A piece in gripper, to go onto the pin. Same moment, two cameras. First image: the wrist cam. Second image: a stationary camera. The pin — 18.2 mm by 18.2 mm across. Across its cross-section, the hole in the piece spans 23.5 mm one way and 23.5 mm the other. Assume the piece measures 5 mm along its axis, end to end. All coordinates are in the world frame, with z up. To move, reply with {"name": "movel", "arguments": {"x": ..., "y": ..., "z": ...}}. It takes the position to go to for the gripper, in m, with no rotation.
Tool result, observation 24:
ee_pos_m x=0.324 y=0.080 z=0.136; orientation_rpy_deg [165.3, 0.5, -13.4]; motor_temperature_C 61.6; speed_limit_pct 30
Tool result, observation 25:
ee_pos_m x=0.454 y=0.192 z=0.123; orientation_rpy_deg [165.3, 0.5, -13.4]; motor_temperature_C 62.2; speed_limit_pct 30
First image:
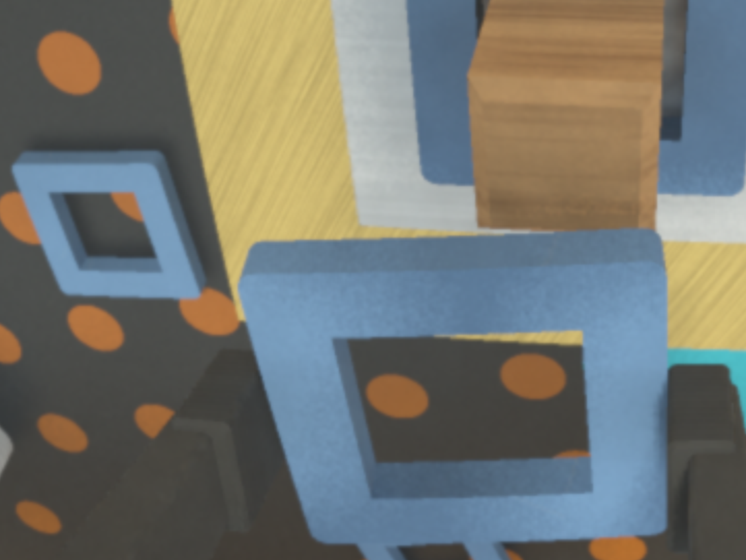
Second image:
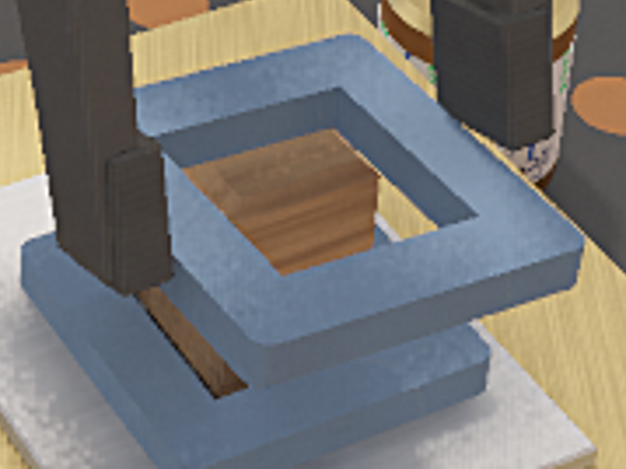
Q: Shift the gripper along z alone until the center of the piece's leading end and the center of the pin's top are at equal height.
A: {"name": "movel", "arguments": {"x": 0.454, "y": 0.192, "z": 0.114}}
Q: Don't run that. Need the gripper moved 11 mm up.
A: {"name": "movel", "arguments": {"x": 0.454, "y": 0.192, "z": 0.134}}
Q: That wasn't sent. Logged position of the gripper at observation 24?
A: x=0.324 y=0.080 z=0.136
